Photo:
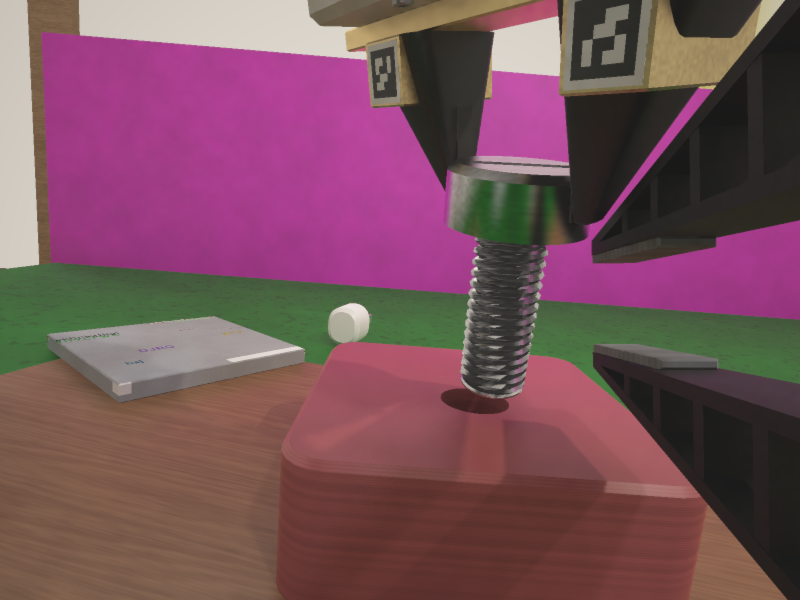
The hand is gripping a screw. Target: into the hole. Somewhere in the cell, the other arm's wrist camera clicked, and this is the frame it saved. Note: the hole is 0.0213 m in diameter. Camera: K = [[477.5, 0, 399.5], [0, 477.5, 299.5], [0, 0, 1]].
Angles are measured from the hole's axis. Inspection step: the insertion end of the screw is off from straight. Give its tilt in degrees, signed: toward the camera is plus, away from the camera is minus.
-14°

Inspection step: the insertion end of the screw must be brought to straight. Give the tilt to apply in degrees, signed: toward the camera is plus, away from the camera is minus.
14°

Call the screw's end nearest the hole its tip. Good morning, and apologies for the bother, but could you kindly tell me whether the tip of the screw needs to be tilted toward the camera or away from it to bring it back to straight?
Toward

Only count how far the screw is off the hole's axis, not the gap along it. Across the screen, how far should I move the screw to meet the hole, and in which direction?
4.5 mm to the left
